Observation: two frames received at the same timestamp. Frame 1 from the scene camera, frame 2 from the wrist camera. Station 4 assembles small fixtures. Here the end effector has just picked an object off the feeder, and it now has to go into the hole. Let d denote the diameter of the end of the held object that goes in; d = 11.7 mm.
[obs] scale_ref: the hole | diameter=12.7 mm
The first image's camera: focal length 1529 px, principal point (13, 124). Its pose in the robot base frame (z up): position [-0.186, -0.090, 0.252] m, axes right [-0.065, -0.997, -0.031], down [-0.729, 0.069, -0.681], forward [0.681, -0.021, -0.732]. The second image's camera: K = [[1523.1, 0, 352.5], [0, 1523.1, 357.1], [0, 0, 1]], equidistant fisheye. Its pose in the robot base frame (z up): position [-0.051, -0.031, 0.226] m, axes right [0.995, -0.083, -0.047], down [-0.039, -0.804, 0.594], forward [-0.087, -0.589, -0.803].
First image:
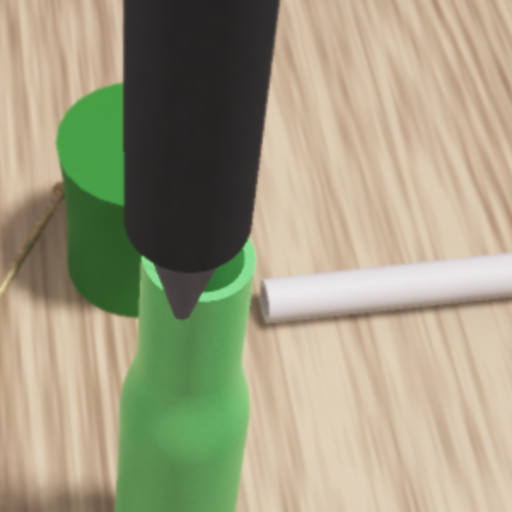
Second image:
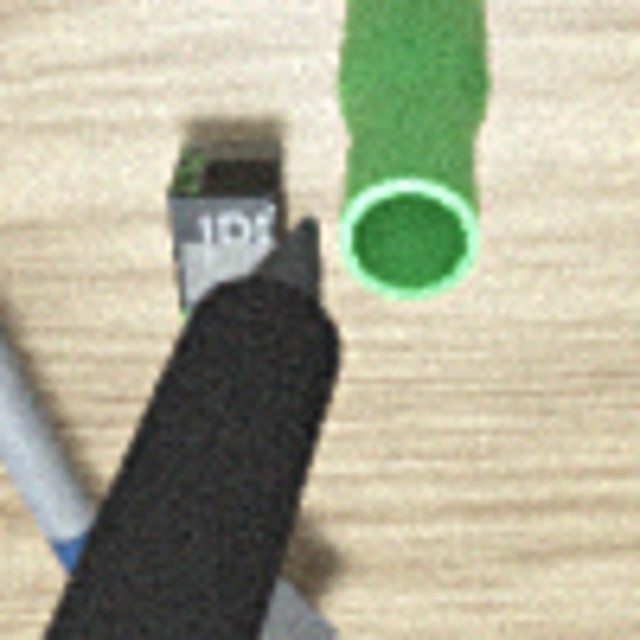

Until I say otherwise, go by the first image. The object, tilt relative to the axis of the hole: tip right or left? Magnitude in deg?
Right, 1°

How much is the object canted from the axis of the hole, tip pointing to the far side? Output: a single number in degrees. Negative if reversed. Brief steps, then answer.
If it were straight, the object would be seen about 36° from end-on
It's seen about 29° from end-on
Its back end leans 36 - 29 = 7° to the near side, so its tip points to the far side
Answer: 7

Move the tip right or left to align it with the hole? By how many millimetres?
Right, 1.6 mm

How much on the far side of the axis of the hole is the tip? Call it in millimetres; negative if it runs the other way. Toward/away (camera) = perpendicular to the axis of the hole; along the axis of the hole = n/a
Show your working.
The first image: tip at (181, 312), hole at (198, 255)
The second image: tip at (309, 224), hole at (409, 242)
Let g be the gap along the axis, d the offset away from the first image's camera, and s the offset to the right in the first image
s ≈ -1.6 mm
In the first image it looks -7.6 mm out along the axis: 0.62 g + 0.79 d = -7.6
In the second image it looks -10.7 mm across the axis (right is positive): 0.99 d - 0.12 s = -10.7
Solving: g = 1.8 mm, d = -11.0 mm
Answer: -11.0

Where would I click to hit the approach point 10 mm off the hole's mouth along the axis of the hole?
(202, 208)

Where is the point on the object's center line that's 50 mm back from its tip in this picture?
(196, 79)

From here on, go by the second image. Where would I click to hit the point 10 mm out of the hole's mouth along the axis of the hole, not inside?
(407, 293)

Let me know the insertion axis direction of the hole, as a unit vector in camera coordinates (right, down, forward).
[0.05, -0.59, 0.80]

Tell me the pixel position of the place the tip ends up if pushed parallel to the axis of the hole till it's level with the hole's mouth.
(310, 216)

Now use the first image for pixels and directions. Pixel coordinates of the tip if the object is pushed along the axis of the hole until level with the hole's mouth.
(181, 319)
